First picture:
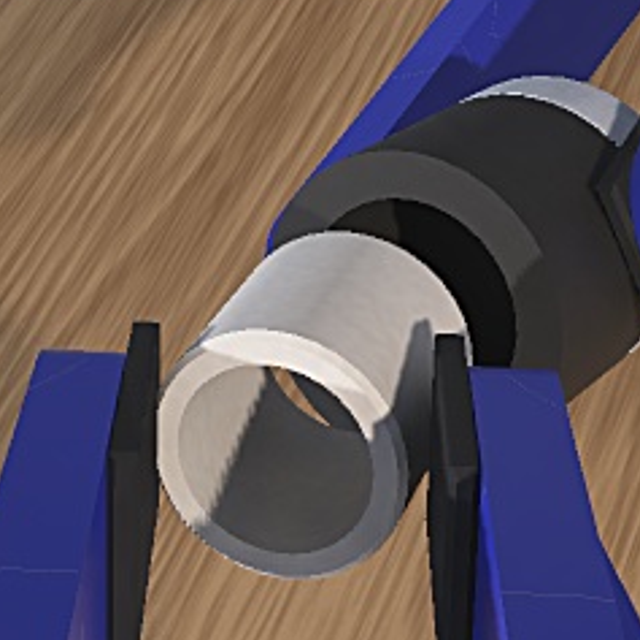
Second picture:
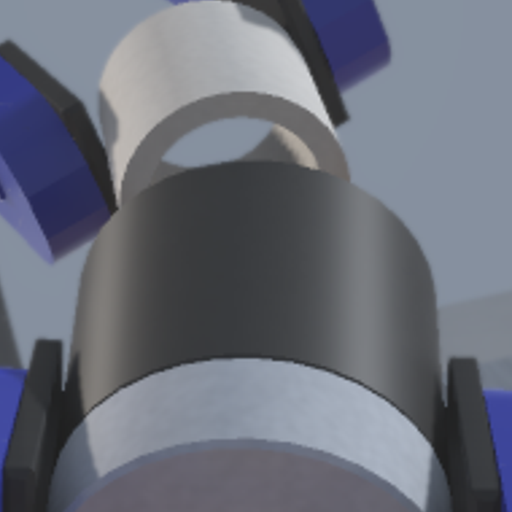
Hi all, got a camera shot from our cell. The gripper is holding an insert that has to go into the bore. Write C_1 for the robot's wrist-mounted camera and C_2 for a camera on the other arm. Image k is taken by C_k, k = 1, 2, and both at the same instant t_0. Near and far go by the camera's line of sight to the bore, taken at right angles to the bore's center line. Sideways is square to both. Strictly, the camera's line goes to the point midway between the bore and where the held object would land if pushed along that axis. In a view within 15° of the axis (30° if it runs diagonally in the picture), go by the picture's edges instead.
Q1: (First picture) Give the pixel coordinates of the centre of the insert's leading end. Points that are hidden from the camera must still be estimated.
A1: (351, 347)
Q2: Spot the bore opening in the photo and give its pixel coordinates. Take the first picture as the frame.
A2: (408, 312)
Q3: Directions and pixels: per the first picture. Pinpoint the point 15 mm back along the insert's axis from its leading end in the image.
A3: (275, 457)
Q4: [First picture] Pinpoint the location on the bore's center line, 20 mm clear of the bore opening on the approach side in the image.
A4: (251, 411)
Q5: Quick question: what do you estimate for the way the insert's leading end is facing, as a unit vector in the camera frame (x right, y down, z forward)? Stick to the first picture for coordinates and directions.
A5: [0.36, -0.26, 0.90]
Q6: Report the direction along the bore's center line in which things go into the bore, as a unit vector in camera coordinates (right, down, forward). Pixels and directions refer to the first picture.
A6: [0.55, -0.17, 0.82]
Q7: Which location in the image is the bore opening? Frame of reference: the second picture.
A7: (256, 306)
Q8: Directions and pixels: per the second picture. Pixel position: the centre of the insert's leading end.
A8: (235, 197)
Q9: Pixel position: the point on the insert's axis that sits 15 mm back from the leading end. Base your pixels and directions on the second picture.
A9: (203, 97)
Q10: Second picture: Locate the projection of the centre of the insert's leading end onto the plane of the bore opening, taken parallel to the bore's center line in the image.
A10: (230, 297)
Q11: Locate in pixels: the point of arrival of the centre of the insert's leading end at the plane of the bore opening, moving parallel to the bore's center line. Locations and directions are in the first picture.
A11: (426, 299)
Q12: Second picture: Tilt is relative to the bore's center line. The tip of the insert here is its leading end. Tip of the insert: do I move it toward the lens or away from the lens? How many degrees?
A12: Away from the lens, 8°
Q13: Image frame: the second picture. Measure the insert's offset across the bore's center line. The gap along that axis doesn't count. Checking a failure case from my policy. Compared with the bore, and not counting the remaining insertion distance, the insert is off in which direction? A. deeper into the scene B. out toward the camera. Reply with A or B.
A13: B
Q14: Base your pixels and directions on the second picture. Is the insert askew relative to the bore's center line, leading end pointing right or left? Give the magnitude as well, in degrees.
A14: Right, 10 degrees
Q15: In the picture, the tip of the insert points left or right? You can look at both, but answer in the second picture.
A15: right
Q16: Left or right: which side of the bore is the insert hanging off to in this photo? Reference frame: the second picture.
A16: left
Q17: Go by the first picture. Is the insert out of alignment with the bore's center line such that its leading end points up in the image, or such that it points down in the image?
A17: Up
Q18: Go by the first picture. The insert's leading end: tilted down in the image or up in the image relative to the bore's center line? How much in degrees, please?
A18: Up, 11 degrees
